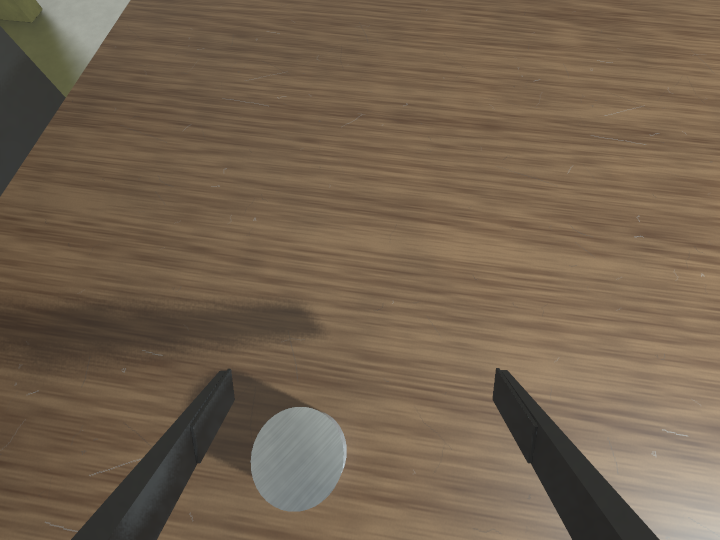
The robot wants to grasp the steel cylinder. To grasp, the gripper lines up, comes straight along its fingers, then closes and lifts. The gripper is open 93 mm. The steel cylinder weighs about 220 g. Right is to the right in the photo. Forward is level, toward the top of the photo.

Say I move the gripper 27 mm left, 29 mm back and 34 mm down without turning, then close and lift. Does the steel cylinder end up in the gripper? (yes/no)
yes

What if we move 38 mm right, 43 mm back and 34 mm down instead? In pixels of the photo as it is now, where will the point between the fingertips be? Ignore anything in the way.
(458, 505)

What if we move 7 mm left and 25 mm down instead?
(346, 390)

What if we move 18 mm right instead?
(412, 383)

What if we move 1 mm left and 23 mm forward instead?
(359, 322)

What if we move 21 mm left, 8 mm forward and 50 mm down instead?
(320, 378)

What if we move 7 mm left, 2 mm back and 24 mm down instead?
(346, 394)

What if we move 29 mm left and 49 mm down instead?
(303, 394)

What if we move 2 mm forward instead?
(363, 376)
